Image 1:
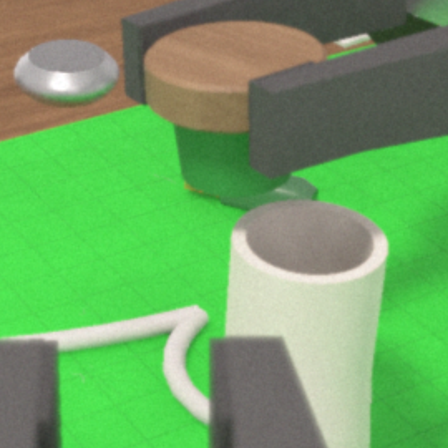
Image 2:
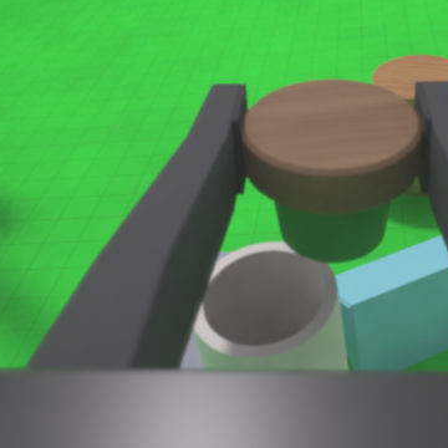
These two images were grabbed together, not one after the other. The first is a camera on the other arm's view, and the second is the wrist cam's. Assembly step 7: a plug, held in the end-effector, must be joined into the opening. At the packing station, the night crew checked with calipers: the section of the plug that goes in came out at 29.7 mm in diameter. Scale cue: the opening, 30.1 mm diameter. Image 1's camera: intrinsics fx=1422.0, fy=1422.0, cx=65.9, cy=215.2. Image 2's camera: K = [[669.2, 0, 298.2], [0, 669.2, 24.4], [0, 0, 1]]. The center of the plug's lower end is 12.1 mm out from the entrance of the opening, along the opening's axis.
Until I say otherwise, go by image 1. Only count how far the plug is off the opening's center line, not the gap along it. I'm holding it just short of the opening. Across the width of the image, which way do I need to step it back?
To the right.
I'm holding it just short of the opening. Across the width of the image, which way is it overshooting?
To the left.
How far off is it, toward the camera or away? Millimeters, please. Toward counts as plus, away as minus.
-8.3 mm
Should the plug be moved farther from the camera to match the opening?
No
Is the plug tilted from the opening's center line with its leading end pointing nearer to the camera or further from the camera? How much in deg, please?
Nearer, 3°
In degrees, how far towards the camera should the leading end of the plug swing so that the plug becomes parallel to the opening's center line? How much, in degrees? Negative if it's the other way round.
-3
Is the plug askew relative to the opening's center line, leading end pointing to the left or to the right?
Right
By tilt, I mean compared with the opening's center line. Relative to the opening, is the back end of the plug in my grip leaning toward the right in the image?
No
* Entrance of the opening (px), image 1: (309, 239)
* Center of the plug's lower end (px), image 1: (236, 171)
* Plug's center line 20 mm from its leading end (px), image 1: (235, 94)
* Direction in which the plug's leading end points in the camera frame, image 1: [0.06, 0.88, 0.47]
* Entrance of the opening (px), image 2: (263, 294)
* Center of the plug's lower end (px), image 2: (332, 225)
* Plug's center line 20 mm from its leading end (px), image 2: (331, 157)
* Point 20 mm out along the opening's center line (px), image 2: (251, 229)
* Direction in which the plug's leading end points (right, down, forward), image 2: [0.03, 0.92, 0.39]
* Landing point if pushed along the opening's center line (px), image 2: (337, 263)
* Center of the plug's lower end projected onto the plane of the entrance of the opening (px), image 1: (233, 214)
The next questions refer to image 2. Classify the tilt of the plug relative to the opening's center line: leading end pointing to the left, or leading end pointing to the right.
Left
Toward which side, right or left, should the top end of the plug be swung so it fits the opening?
left
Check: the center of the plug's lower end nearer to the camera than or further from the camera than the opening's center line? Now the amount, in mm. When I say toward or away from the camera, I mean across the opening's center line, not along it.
Further, 5.9 mm
